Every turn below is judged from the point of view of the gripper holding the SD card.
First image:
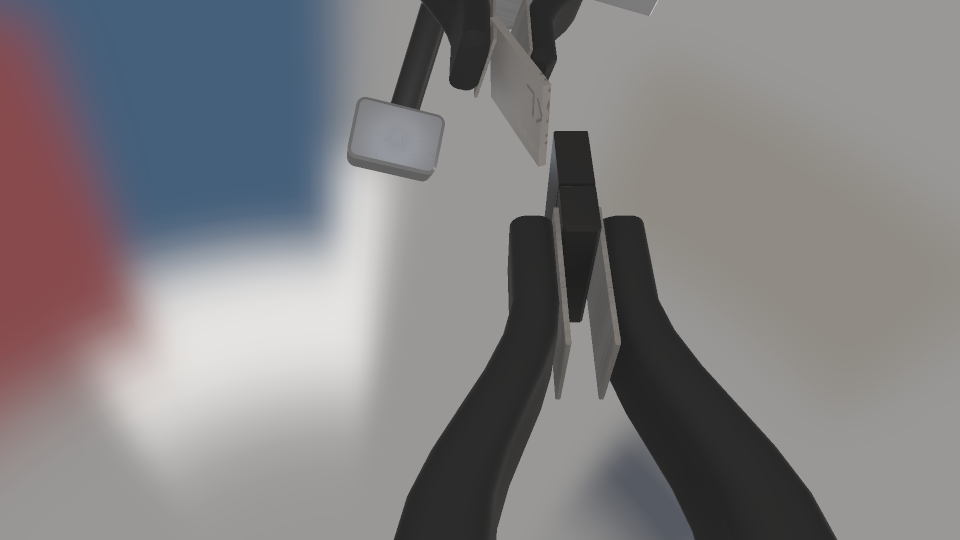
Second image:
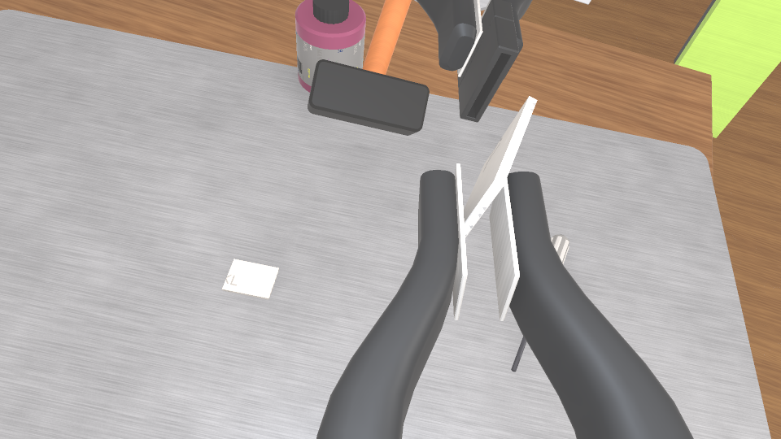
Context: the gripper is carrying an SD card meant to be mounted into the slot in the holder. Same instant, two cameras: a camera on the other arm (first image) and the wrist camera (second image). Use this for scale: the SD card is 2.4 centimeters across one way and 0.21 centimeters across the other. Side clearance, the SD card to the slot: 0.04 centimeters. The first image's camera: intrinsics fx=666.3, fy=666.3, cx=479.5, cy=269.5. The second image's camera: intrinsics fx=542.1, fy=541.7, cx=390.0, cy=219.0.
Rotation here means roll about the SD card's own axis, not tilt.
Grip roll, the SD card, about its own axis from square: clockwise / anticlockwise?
clockwise
